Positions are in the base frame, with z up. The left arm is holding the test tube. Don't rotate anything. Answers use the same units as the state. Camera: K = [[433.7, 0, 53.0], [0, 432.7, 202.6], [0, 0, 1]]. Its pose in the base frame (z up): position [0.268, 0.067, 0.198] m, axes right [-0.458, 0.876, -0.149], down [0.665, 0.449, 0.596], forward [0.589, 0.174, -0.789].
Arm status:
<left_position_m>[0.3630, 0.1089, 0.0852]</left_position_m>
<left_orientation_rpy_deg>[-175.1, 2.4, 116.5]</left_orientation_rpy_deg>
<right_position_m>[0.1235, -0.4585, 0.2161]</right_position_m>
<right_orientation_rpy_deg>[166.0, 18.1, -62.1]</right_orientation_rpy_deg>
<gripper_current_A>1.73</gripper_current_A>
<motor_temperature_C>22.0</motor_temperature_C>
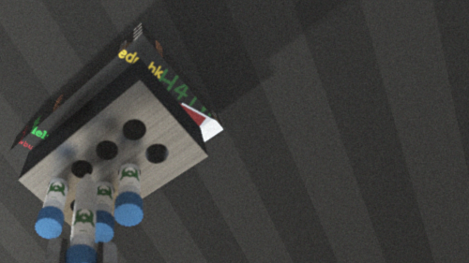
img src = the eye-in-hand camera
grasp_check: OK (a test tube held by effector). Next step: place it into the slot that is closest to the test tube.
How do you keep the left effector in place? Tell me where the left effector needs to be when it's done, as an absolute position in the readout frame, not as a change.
[0.3630, 0.1089, 0.0852]

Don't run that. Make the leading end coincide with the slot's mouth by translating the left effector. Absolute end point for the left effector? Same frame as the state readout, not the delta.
[0.3642, 0.1062, 0.0810]

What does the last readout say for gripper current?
1.73 A
